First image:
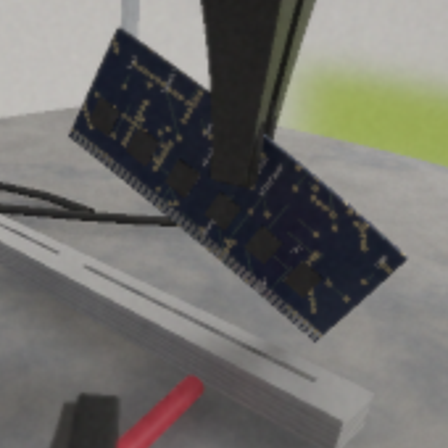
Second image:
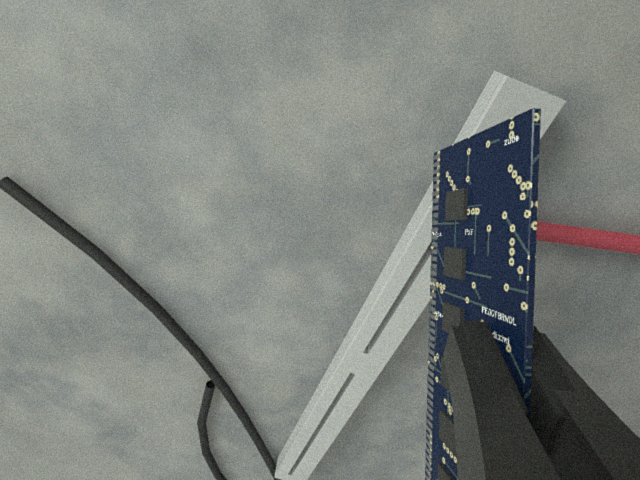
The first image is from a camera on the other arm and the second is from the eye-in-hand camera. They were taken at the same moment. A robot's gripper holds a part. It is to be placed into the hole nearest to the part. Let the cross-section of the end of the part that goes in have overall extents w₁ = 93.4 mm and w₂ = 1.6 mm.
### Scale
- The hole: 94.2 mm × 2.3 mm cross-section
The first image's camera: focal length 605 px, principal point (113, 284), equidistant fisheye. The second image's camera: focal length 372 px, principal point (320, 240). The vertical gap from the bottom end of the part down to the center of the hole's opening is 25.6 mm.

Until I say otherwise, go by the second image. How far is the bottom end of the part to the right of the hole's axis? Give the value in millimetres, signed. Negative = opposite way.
-0.2
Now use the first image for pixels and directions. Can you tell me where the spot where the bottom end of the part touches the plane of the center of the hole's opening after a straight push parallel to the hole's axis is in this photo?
(183, 314)
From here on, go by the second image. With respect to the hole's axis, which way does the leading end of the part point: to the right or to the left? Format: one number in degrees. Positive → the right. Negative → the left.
-21.1
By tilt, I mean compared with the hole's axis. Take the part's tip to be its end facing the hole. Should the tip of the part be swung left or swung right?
It should be swung right.
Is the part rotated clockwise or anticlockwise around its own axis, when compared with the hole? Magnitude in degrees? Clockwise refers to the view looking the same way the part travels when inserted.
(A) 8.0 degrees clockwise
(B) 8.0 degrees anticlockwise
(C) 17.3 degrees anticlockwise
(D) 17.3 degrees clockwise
C
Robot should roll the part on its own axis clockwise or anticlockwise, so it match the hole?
clockwise
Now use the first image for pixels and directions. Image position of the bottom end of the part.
(191, 235)
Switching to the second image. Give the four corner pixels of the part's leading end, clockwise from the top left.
(433, 161), (438, 161), (430, 472), (424, 472)
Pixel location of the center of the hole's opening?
(419, 266)
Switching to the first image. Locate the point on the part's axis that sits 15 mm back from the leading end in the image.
(216, 200)
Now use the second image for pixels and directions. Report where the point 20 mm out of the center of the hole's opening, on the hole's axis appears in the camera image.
(429, 306)
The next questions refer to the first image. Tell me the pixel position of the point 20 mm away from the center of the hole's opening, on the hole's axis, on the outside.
(188, 253)
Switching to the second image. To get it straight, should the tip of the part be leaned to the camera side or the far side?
Lean it 25.4° to the camera side.
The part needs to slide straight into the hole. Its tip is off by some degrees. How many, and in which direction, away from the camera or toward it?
25.4 degrees, away from the camera.
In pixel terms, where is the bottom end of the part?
(431, 319)
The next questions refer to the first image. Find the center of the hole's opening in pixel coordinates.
(182, 314)
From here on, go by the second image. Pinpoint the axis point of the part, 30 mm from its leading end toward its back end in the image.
(496, 354)
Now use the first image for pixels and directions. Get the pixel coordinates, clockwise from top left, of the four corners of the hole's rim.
(83, 267), (88, 265), (312, 376), (308, 379)
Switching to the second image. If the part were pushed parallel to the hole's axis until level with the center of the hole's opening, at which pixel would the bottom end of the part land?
(418, 266)
